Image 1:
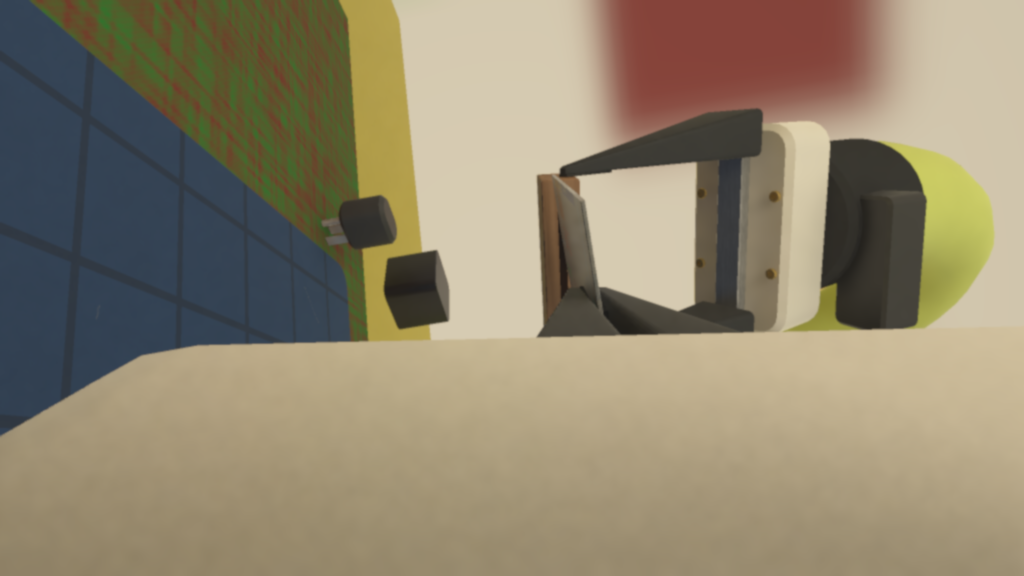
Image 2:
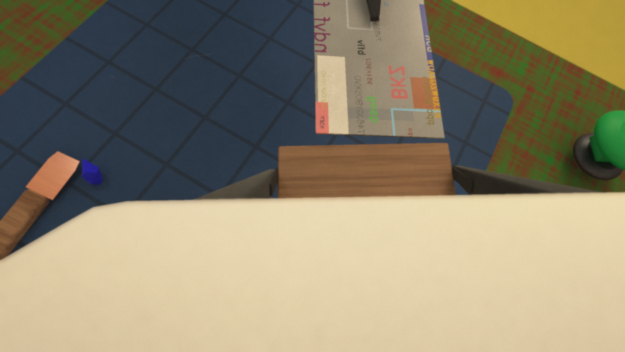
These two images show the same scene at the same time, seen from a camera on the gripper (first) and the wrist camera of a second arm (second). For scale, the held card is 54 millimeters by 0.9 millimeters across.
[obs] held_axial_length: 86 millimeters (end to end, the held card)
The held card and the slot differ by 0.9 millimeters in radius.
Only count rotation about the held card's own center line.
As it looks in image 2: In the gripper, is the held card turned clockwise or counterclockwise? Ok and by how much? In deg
9° clockwise

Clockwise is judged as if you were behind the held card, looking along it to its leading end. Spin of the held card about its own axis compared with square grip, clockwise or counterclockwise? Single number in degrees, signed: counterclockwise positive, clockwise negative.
+9
